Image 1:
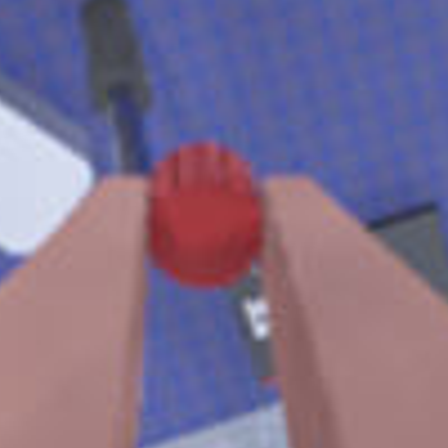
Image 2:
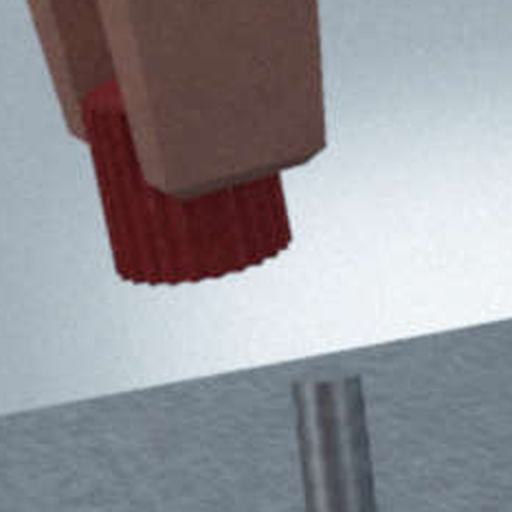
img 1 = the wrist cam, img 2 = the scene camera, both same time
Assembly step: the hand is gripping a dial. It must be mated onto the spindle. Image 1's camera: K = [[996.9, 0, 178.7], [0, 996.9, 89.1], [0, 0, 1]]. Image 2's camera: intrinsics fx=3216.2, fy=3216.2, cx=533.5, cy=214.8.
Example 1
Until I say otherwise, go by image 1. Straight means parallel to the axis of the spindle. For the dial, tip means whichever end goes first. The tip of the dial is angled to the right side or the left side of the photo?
It is angled to the right side.
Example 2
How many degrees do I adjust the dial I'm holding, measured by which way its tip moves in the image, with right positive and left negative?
-5°
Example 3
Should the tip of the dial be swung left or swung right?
It should be swung left.
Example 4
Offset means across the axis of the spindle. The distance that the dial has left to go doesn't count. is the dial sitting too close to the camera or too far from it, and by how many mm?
too close to the camera, 6 mm
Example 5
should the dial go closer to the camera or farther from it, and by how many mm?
farther from the camera, 6 mm
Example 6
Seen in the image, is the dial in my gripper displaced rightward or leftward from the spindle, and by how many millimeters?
Rightward, 11 mm
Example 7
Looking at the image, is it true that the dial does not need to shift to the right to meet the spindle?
Yes
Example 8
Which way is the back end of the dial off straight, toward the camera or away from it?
Toward the camera, by 8°.
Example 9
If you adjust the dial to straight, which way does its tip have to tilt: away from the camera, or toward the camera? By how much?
Toward the camera, 8 degrees
